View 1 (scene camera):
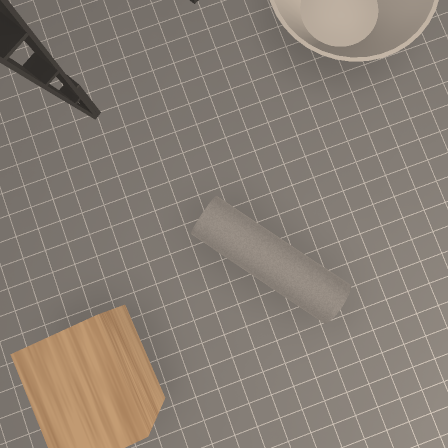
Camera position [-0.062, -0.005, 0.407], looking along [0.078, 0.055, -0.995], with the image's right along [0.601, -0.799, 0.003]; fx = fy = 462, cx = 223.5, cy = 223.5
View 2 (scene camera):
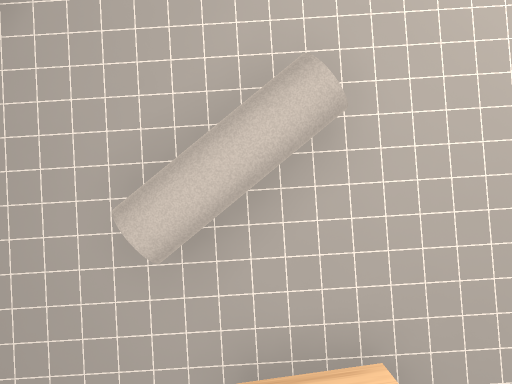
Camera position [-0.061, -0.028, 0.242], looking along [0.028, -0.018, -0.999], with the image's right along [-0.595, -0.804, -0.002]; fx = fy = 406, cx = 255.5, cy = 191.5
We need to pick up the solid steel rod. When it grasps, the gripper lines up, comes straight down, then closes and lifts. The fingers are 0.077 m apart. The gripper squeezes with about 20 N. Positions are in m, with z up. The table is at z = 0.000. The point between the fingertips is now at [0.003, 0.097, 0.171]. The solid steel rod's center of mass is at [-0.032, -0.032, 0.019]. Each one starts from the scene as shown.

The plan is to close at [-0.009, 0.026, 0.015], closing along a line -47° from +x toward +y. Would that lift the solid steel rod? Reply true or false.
false

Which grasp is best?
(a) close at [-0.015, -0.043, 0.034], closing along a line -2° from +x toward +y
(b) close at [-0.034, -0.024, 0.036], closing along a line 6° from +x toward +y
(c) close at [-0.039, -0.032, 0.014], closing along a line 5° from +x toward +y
(c)

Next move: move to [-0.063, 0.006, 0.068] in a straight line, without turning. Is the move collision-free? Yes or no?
Yes
